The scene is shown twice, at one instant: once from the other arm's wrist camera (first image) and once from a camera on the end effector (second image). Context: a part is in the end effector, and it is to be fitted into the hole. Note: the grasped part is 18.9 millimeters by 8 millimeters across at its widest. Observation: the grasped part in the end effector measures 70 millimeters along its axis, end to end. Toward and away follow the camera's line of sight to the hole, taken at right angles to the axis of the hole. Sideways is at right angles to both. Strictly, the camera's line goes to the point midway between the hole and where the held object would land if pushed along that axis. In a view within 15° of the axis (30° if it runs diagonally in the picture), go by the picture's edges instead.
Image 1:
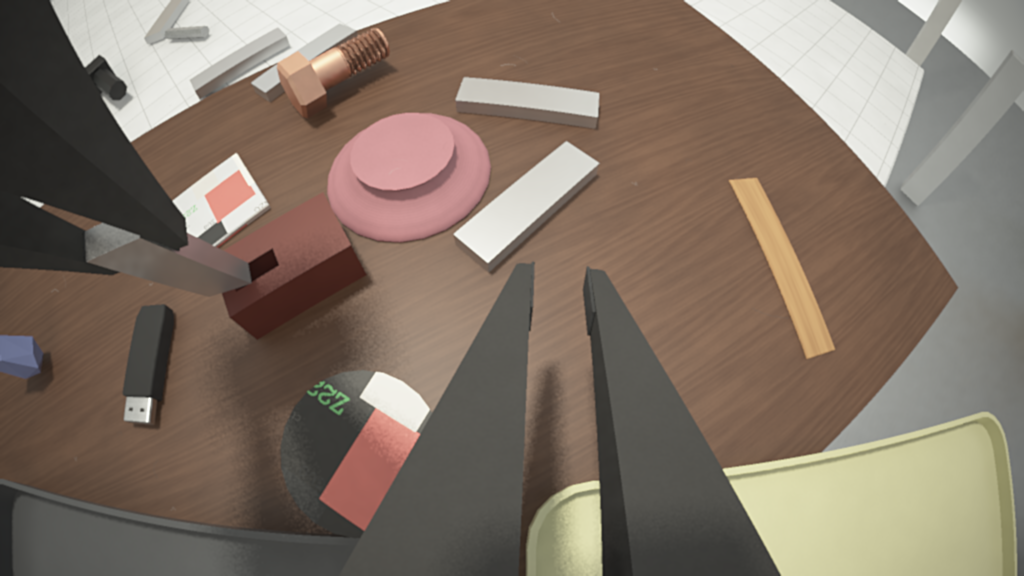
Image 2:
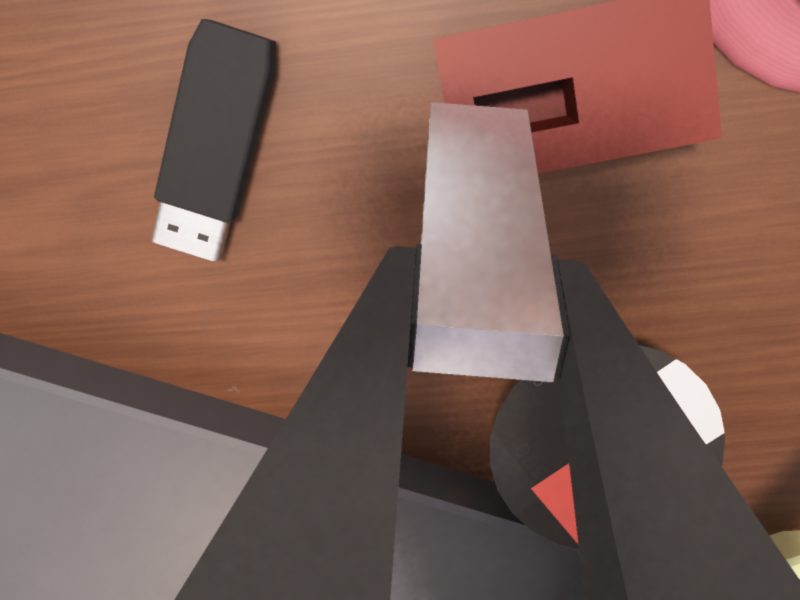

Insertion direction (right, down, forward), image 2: [0.05, -0.30, 0.95]
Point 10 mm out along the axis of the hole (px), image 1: (242, 256)

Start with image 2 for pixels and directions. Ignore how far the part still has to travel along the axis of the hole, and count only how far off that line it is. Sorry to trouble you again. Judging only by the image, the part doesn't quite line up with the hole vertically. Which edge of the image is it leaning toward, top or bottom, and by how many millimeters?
Bottom, 2.6 mm
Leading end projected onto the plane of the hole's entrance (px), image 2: (476, 123)
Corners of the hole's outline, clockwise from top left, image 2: (473, 97), (572, 77), (579, 123), (480, 142)

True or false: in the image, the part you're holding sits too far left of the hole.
True

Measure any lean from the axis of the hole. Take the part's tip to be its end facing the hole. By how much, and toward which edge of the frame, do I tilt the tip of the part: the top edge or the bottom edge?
19° toward the bottom edge

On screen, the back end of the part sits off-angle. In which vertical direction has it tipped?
Down
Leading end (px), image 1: (228, 279)
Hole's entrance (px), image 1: (254, 269)
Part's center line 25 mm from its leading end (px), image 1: (195, 267)
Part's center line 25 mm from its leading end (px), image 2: (479, 186)
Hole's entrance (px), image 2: (526, 110)

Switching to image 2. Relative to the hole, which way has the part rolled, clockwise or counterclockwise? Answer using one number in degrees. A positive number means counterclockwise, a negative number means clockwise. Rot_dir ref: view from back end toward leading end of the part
-16
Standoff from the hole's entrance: 3.7 mm
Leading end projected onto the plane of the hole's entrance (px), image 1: (232, 284)
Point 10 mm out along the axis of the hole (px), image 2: (531, 114)
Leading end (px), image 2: (477, 124)

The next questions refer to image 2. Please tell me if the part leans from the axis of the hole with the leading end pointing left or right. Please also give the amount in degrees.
1 degree right

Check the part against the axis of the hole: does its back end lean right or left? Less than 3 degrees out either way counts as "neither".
neither
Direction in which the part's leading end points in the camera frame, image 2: [0.06, -0.60, 0.80]

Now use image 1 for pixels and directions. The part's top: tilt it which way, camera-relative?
Away from the camera.
